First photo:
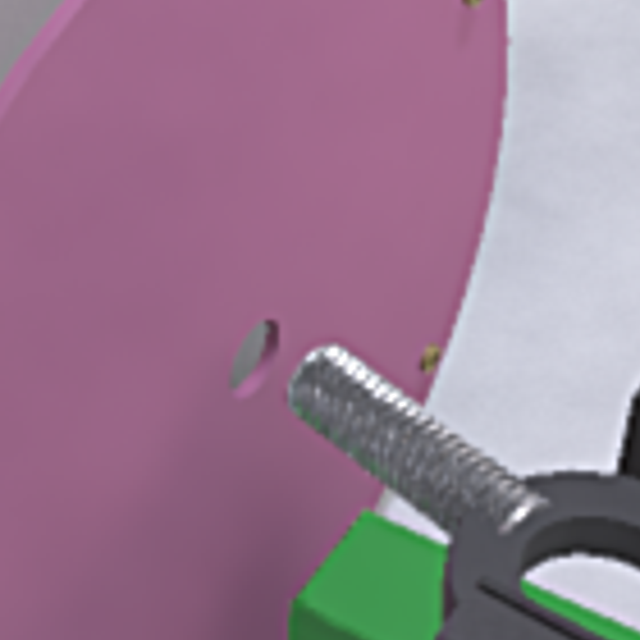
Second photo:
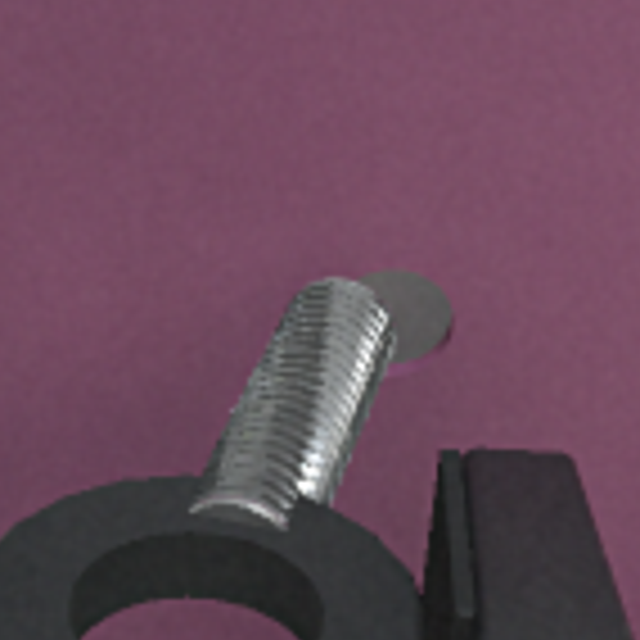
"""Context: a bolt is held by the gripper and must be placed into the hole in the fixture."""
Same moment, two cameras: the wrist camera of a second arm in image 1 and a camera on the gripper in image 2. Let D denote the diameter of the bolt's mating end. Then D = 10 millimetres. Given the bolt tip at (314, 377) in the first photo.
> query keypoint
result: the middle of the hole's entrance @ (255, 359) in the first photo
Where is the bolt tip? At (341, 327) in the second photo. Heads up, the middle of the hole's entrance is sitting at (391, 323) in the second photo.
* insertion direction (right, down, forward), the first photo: [-0.78, -0.35, 0.52]
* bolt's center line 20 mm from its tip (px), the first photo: (435, 470)
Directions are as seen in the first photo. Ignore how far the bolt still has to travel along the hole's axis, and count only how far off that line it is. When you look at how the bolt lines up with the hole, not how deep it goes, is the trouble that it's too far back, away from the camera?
No
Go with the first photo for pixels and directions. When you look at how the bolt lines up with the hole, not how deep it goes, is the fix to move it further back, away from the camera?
Yes
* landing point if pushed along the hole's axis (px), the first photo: (232, 338)
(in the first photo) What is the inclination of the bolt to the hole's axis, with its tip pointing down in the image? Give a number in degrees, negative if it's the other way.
-10.2
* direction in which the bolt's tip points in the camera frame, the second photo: [0.28, -0.60, 0.75]
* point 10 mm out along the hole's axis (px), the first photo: (321, 390)
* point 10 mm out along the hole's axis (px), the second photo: (395, 385)
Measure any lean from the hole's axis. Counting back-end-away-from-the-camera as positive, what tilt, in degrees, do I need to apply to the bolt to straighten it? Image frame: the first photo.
10.5 degrees
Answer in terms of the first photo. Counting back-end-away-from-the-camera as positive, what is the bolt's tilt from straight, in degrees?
-10.5 degrees
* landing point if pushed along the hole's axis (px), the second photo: (339, 254)
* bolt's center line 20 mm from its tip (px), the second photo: (281, 457)
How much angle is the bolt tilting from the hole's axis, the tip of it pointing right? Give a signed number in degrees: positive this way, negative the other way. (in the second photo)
14.5
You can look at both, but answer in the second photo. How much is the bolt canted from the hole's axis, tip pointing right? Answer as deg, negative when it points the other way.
14.5
